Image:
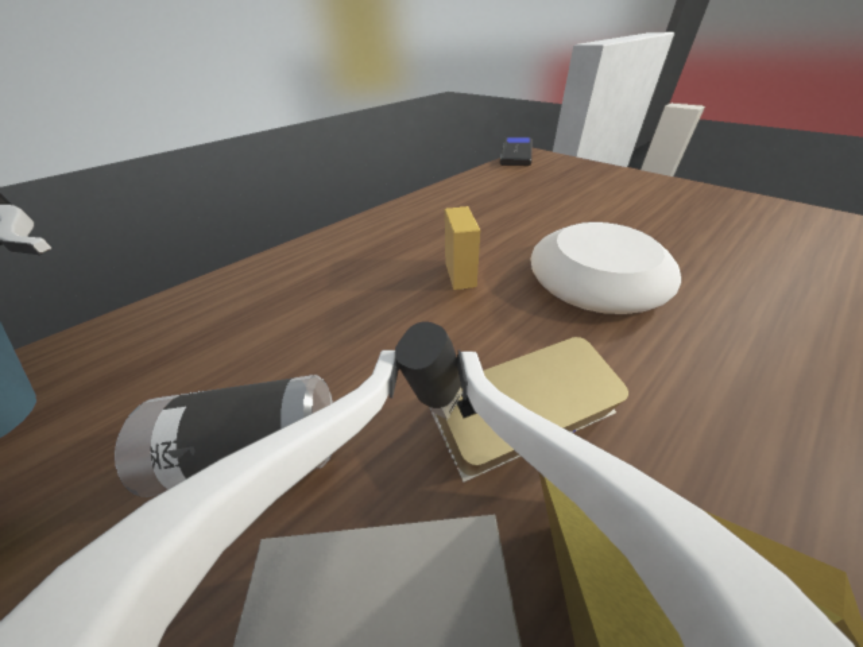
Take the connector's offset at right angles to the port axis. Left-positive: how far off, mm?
9.7 mm
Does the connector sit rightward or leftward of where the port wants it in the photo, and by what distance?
Leftward, 9.7 mm
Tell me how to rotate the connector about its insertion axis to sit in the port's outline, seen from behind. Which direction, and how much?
Clockwise, 36 degrees
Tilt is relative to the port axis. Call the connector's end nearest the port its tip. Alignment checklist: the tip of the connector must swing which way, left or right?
left
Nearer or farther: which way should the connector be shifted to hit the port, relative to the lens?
Farther
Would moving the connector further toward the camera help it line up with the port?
No
